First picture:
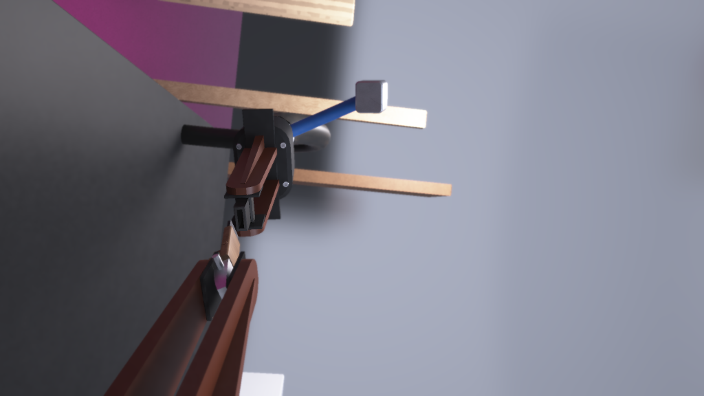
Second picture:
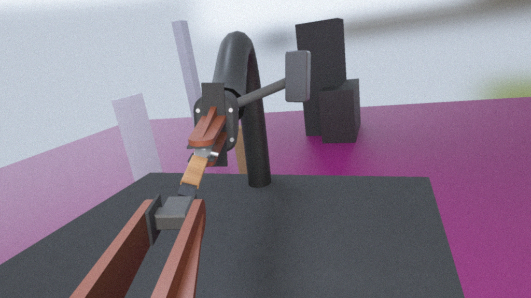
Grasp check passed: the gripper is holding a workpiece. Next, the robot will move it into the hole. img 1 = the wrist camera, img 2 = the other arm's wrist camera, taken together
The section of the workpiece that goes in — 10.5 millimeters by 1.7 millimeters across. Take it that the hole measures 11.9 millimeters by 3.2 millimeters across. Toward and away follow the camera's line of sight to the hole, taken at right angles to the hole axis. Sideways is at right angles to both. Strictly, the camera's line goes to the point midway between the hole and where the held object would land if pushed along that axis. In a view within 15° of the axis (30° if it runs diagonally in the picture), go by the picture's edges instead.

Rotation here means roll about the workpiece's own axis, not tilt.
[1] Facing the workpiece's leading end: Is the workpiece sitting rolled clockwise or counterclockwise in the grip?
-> clockwise
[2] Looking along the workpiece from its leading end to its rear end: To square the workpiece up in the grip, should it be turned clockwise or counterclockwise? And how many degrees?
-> counterclockwise, 17 degrees
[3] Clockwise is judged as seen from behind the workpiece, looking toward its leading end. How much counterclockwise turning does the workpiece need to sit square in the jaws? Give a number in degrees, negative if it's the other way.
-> -17
